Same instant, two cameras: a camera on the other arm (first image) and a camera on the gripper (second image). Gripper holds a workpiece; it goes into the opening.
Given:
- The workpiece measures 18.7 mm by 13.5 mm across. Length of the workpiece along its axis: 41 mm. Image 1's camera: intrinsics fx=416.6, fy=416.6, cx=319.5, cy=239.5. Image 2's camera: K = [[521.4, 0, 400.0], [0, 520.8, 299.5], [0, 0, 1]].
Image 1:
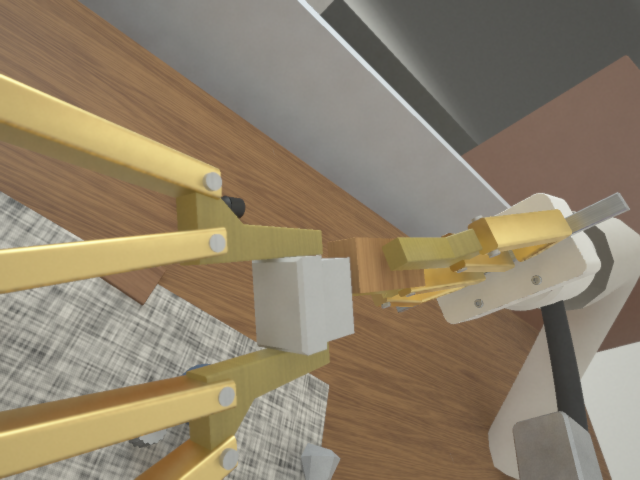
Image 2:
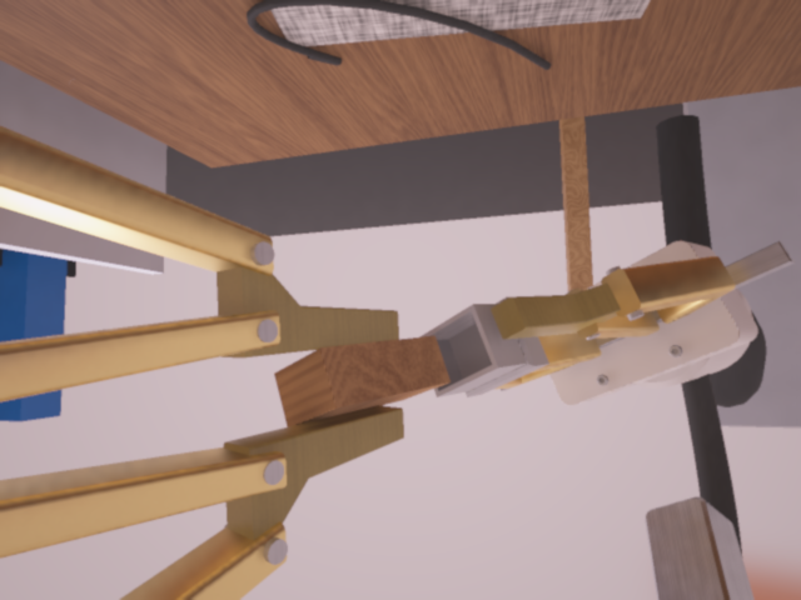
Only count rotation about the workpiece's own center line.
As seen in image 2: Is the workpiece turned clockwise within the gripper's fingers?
No
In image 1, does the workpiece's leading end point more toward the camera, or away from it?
Toward
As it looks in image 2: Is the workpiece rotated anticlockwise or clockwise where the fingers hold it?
Anticlockwise
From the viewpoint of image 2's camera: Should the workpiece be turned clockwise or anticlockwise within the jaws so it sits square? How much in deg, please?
Clockwise, 19°
